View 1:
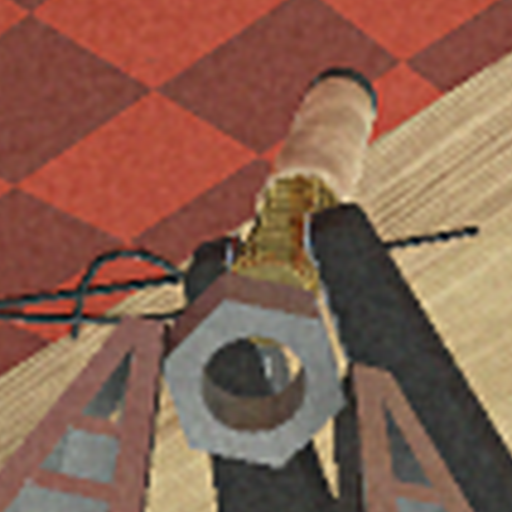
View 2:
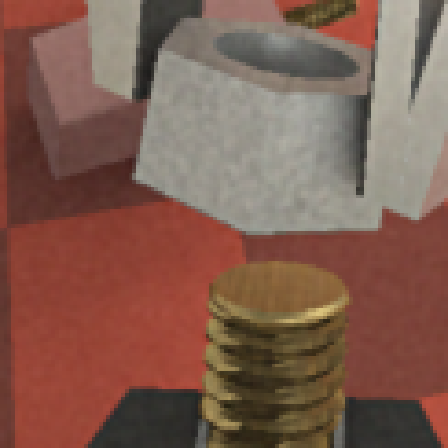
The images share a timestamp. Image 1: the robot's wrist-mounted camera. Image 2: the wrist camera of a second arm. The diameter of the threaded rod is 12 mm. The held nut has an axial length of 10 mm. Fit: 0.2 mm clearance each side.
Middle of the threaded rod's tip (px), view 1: [267, 304]
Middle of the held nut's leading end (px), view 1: [251, 352]
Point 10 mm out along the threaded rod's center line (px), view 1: [257, 330]
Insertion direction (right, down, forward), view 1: [0.11, -0.19, 0.98]
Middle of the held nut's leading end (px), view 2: [262, 181]
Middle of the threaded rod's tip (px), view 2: [279, 285]
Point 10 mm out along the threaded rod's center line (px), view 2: [286, 157]
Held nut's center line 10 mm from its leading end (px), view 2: [285, 56]
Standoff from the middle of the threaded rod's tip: 0.88 cm
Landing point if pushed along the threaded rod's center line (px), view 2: [254, 298]
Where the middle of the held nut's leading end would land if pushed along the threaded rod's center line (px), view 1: [260, 328]
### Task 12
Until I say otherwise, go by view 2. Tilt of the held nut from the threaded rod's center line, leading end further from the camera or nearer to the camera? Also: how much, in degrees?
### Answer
4 degrees further
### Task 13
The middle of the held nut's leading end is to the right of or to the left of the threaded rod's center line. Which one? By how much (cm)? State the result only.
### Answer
0.19 cm left
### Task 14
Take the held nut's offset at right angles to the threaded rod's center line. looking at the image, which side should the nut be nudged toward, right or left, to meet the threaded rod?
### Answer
right
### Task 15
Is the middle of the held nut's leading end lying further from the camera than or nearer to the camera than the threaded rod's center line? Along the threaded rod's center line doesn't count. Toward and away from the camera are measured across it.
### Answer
Nearer
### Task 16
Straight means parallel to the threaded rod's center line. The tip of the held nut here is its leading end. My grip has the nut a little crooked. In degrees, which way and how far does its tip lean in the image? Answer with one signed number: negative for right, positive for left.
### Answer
7°
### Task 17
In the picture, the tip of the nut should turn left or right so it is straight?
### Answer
right
